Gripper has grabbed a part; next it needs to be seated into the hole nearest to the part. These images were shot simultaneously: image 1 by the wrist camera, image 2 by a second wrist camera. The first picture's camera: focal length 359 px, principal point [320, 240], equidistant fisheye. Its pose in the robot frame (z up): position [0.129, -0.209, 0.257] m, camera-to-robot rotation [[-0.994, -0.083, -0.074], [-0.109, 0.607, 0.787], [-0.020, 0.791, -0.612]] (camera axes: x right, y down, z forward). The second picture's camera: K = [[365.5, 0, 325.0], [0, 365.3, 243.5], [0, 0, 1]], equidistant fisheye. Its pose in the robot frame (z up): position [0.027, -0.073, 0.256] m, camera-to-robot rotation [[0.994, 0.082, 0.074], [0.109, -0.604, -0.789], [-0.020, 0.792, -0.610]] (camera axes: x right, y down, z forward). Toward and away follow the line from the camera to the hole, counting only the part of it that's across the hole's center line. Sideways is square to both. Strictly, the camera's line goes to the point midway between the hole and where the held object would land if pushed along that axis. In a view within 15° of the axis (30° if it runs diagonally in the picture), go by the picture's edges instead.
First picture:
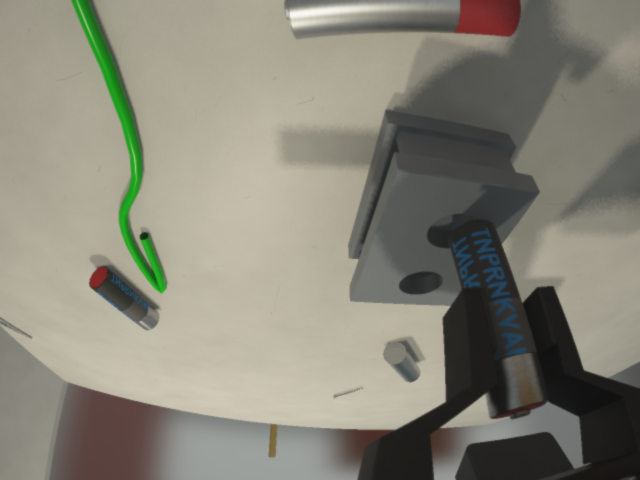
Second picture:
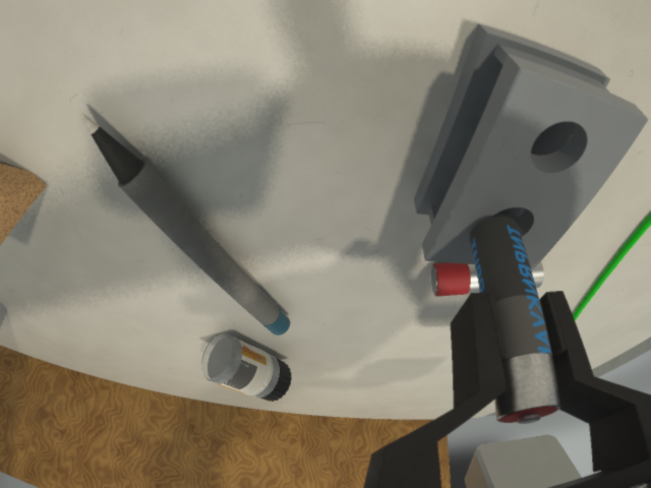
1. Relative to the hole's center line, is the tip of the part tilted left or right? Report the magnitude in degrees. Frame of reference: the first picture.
left, 2°
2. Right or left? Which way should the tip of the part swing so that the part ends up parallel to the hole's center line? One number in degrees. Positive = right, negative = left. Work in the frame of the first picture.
2
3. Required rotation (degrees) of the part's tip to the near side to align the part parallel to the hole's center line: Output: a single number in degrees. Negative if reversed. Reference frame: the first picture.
-2
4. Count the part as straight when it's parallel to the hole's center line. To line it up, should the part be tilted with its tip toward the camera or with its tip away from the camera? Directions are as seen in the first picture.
Tilt it 2° with its tip away from the camera.
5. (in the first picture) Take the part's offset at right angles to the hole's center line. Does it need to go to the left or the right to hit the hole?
left
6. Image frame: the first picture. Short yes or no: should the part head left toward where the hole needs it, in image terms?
Yes
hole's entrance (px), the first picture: [453, 231]
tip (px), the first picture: [471, 234]
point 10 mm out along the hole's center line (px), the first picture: [460, 260]
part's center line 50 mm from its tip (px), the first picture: [519, 411]
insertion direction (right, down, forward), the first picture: [0.02, -0.79, 0.61]
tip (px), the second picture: [493, 232]
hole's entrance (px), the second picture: [508, 226]
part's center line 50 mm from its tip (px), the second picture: [528, 415]
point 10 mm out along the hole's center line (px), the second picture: [518, 255]
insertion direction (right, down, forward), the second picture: [0.02, -0.79, 0.61]
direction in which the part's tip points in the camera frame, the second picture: [0.07, -0.78, 0.62]
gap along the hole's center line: 1.7 mm
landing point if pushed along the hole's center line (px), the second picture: [492, 228]
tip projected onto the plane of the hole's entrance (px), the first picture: [470, 230]
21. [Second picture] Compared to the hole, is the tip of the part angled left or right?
Right.
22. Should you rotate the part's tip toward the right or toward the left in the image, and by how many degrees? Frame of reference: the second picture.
Toward the left, 2°
